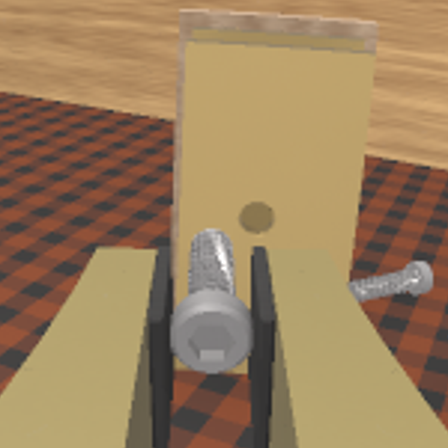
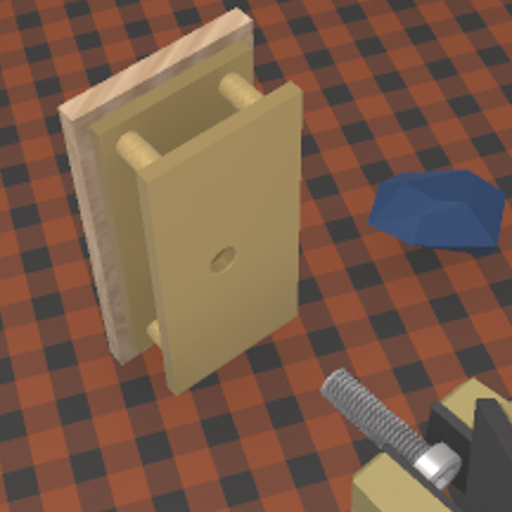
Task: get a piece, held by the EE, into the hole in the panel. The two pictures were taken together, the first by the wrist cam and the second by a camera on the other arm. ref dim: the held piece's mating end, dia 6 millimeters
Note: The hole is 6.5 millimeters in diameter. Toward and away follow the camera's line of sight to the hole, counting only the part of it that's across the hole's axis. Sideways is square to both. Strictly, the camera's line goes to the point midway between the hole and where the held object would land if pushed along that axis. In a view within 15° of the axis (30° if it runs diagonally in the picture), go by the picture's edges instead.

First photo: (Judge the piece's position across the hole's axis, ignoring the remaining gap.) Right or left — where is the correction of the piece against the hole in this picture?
Right
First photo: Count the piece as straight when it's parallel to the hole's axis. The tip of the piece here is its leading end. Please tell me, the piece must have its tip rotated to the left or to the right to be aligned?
To the right.
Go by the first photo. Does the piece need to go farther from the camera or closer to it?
Farther from the camera, by 12.4 mm.
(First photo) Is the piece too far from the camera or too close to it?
Too close to the camera, by 12.4 mm.
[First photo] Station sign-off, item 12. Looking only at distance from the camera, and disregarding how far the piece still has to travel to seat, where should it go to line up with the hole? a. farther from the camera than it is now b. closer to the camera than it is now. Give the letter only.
a
